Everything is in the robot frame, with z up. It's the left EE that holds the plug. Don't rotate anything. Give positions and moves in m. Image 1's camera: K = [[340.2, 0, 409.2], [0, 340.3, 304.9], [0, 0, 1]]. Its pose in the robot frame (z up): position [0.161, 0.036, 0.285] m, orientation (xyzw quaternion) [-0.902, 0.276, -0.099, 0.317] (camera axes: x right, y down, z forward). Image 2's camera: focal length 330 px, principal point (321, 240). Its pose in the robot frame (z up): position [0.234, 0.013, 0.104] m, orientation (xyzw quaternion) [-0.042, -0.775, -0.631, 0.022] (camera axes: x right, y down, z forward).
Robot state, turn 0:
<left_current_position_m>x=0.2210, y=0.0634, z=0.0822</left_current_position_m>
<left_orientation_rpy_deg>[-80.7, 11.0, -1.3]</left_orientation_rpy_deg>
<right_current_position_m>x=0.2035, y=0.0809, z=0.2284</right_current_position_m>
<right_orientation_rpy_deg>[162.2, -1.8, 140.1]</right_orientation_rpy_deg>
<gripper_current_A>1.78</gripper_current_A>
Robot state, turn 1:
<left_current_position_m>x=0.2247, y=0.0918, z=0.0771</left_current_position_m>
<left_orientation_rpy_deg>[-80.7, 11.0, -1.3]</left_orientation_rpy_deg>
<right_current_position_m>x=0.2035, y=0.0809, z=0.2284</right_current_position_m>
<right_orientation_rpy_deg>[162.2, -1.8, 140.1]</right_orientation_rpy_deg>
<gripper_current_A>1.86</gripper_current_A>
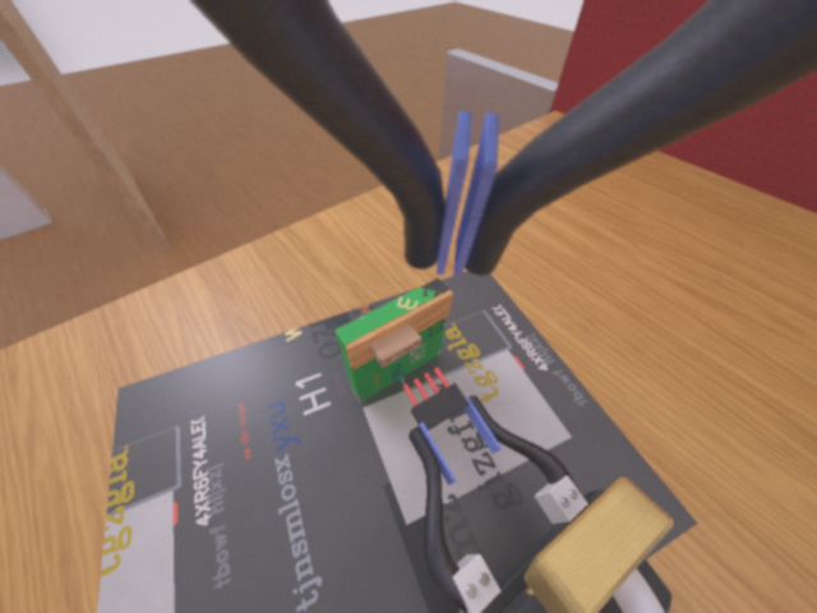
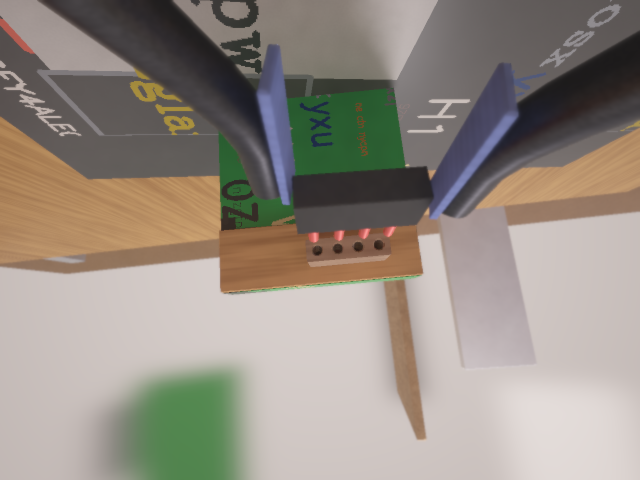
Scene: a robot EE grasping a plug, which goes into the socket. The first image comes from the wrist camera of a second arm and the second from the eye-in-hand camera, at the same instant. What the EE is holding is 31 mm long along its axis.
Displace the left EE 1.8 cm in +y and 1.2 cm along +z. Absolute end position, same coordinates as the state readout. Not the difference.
x=0.2247, y=0.1098, z=0.0891

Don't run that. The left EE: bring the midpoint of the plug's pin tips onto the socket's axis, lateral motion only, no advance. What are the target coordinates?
x=0.2246, y=0.0918, z=0.0770
